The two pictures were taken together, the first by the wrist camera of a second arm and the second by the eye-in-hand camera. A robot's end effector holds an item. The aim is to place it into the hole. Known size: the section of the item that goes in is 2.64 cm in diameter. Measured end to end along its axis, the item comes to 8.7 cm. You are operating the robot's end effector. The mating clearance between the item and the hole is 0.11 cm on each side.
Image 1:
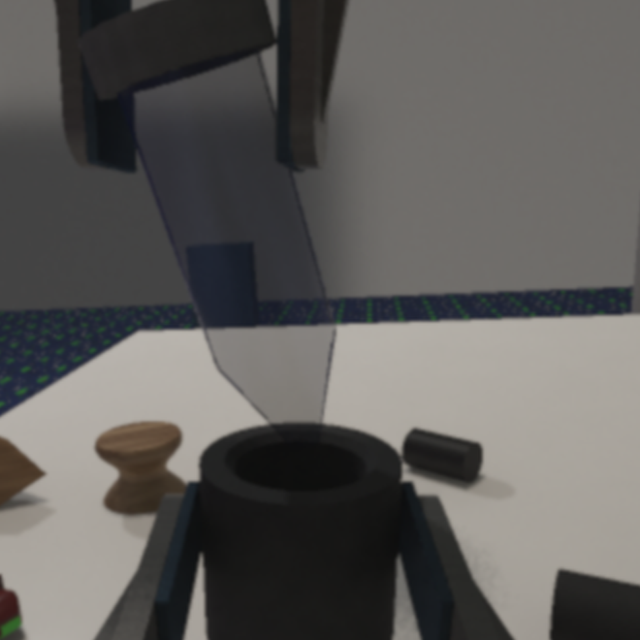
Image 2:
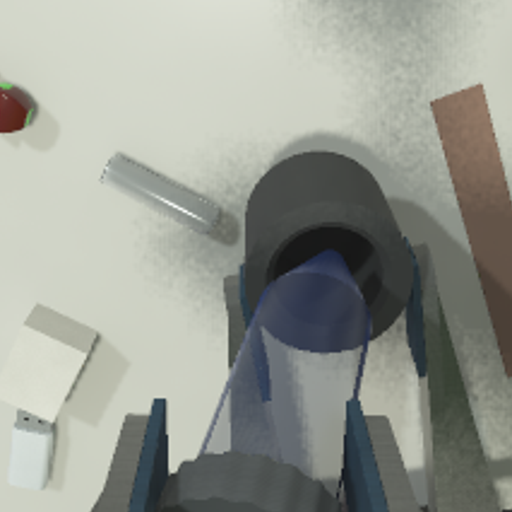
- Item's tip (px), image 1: (305, 441)
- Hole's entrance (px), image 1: (300, 457)

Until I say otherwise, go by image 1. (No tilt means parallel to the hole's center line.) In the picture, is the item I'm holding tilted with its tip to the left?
No

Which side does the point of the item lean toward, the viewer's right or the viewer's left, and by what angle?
The viewer's right, 16°
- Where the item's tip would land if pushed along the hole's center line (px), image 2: (330, 259)
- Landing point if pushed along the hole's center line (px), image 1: (305, 446)
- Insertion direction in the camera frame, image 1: [0.00, 0.96, 0.27]
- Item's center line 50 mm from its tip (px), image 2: (289, 401)

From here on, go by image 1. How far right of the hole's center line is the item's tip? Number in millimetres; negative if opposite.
1

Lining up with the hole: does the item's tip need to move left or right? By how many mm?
Left, 1 mm

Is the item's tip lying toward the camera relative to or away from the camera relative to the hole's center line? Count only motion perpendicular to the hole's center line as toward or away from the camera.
Away

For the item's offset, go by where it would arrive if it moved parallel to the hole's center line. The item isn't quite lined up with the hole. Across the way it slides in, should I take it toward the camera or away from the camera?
toward
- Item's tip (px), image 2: (331, 261)
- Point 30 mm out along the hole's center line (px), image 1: (301, 319)
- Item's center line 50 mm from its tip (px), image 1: (236, 224)
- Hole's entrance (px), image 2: (328, 281)

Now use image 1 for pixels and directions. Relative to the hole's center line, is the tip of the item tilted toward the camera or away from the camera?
Away

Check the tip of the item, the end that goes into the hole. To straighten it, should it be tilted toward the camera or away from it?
Toward the camera
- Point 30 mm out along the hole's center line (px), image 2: (341, 342)
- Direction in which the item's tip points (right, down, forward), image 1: [0.28, 0.88, 0.38]
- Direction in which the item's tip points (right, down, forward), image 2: [0.24, -0.59, 0.77]
